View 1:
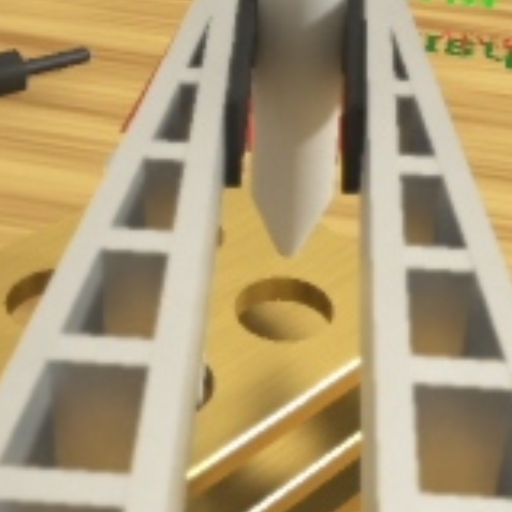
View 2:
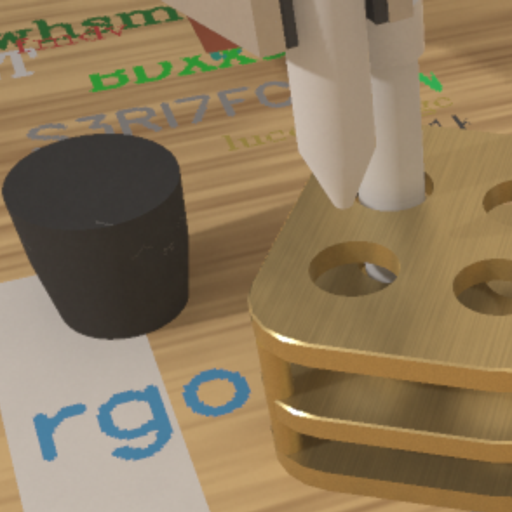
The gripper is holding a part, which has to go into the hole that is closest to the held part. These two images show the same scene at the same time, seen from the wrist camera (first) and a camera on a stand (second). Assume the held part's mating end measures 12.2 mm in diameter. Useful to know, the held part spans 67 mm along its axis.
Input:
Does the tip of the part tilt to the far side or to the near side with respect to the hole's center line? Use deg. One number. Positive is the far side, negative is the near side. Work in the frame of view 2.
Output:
0
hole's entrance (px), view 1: (283, 308)
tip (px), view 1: (287, 251)
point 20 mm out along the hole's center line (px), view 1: (289, 202)
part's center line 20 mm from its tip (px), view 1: (294, 137)
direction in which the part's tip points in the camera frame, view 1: [-0.04, 0.86, 0.50]
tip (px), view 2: (343, 203)
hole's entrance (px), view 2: (354, 268)
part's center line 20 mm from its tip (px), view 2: (331, 93)
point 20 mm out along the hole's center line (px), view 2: (343, 167)
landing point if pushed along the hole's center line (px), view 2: (350, 263)
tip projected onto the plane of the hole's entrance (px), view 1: (283, 315)
